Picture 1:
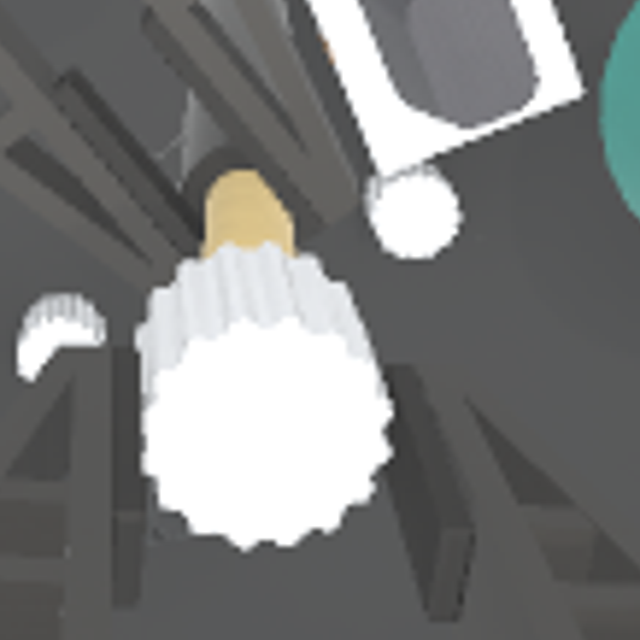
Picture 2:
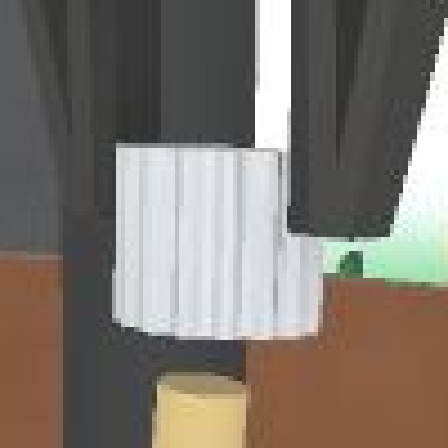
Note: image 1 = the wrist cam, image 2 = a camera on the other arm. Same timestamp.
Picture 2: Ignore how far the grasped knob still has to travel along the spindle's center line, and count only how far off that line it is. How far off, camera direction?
1.2 mm too far from the camera.

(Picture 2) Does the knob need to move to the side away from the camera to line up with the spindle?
No

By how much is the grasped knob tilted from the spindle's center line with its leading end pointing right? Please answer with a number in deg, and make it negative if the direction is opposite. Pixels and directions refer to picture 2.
3

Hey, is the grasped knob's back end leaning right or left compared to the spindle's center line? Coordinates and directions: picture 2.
Left
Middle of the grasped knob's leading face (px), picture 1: (249, 349)
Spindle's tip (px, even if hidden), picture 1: (250, 308)
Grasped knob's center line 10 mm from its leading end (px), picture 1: (259, 399)
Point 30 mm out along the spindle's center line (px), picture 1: (253, 460)
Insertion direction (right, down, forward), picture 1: [0.14, -0.40, 0.91]
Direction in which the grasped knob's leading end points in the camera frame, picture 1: [0.07, -0.40, 0.91]
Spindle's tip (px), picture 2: (203, 384)
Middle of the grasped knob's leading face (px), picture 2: (217, 322)
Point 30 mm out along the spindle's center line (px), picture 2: (228, 76)
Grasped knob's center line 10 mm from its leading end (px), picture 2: (220, 220)
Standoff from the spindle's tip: 6.1 mm
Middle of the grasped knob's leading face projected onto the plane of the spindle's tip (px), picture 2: (212, 382)
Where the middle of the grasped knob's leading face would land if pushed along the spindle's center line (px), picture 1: (249, 323)
